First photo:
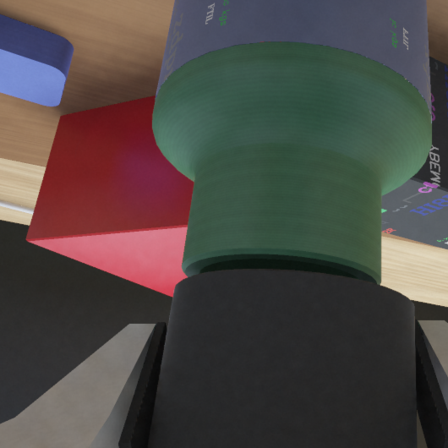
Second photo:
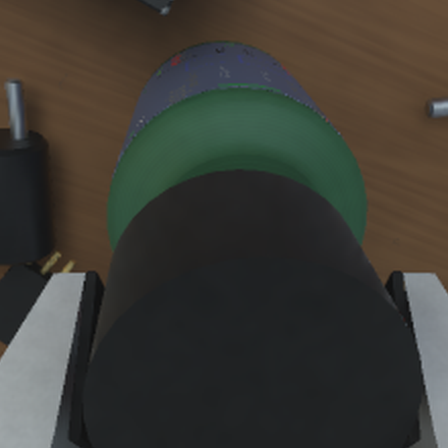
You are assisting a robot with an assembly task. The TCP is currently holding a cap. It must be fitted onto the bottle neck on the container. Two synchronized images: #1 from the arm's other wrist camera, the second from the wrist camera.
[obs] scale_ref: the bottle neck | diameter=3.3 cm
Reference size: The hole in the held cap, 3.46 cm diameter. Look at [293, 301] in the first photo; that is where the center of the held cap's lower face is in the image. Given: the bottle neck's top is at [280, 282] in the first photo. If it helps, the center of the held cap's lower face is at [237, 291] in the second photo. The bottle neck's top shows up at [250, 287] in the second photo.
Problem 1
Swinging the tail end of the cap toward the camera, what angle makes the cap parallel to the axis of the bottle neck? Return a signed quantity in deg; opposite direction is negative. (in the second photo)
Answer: +1
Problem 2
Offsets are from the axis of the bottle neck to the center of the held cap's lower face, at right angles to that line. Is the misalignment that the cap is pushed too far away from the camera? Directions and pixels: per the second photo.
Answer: No
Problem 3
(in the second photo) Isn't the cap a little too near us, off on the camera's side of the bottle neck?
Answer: Yes
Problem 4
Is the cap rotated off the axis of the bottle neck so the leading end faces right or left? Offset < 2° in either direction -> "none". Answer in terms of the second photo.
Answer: none
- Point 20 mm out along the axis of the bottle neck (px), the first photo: [271, 411]
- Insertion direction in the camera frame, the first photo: [0.07, -0.92, 0.38]
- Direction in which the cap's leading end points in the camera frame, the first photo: [0.08, -0.92, 0.39]
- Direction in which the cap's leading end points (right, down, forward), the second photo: [-0.09, -0.48, 0.87]
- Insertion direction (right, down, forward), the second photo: [-0.08, -0.47, 0.88]
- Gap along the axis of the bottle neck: 2.9 mm
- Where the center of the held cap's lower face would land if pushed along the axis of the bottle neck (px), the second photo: [235, 282]
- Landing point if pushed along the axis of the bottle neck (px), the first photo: [294, 284]
